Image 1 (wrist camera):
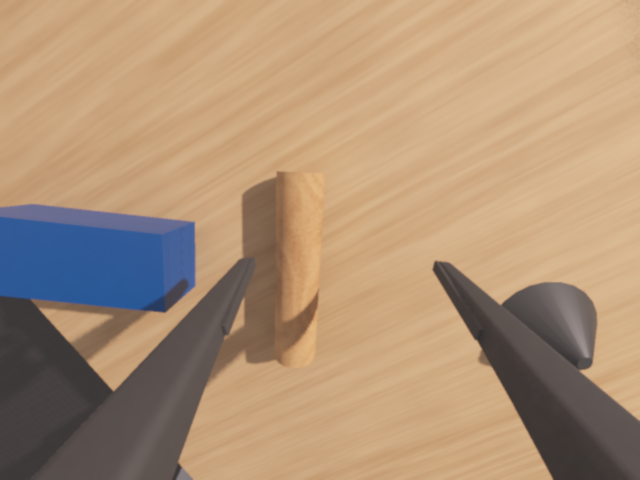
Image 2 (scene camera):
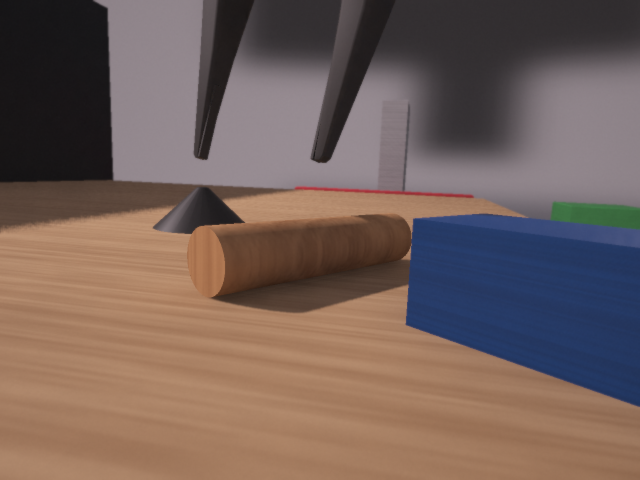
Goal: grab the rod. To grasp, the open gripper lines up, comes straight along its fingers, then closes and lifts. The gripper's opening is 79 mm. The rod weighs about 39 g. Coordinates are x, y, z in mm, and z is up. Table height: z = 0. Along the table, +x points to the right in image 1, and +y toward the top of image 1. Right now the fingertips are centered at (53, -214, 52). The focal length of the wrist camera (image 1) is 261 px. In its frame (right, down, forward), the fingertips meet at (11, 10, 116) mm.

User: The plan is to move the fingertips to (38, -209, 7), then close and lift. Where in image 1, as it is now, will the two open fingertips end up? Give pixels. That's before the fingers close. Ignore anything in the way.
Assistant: (249, 228) and (379, 230)

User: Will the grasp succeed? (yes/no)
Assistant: yes
